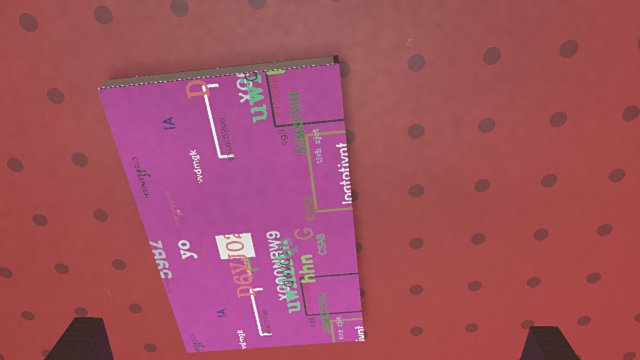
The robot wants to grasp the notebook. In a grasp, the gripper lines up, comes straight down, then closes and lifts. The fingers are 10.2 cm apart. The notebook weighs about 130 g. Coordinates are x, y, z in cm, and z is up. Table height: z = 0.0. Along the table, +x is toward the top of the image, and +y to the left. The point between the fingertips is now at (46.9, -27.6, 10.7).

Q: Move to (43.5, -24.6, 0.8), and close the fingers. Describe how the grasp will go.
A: It's held firmly, and lifts cleanly.

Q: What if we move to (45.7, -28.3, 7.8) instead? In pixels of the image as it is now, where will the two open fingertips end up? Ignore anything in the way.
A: (175, 297) and (505, 304)

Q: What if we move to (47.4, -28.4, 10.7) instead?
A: (137, 327) and (559, 335)

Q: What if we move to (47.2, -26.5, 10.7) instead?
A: (59, 331) and (478, 340)

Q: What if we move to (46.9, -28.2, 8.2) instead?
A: (162, 277) and (513, 283)
